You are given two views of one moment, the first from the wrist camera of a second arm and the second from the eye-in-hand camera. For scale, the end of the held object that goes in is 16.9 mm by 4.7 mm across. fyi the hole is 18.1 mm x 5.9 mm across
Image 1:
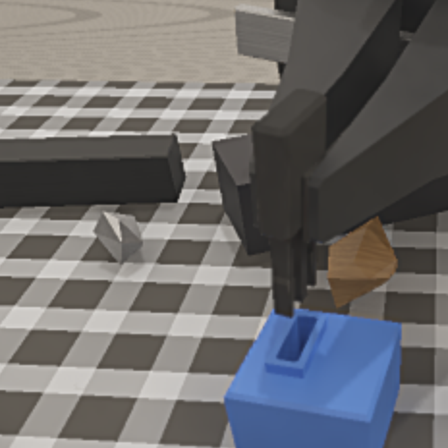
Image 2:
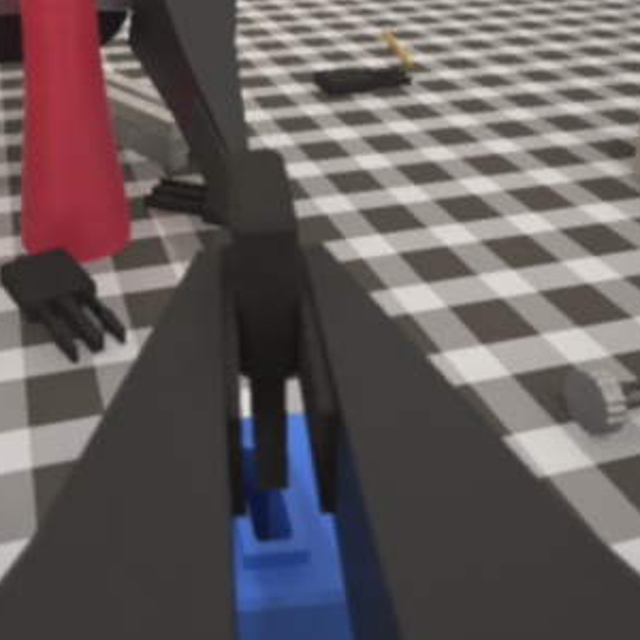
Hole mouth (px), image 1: [297, 337]
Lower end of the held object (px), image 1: [295, 298]
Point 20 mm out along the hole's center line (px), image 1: [290, 270]
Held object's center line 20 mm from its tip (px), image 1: [293, 224]
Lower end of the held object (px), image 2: [268, 448]
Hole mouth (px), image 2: [263, 491]
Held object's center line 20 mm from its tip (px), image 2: [264, 342]
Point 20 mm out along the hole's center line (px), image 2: [268, 393]
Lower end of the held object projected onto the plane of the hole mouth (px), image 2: [265, 500]
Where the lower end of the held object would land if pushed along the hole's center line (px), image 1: [299, 333]

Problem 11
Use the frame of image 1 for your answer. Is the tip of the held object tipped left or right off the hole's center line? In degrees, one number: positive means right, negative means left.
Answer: -4

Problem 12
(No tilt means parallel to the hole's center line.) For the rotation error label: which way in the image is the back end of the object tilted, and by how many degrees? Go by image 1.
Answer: Right, 4°

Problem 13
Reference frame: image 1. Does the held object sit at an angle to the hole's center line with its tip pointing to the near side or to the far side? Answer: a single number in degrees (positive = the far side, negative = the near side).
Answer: 1

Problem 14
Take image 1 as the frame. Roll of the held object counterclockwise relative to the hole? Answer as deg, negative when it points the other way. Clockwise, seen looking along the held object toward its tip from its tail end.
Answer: -6

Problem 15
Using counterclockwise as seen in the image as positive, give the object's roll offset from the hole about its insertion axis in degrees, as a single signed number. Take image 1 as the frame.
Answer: -6

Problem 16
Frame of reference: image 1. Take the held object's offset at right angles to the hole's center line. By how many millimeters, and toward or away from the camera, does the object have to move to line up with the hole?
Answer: 2 mm toward the camera.

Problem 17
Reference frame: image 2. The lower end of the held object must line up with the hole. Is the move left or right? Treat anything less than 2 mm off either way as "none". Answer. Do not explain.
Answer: none

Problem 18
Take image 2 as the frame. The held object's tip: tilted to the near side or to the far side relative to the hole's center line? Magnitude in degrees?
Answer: 1 degree to the far side
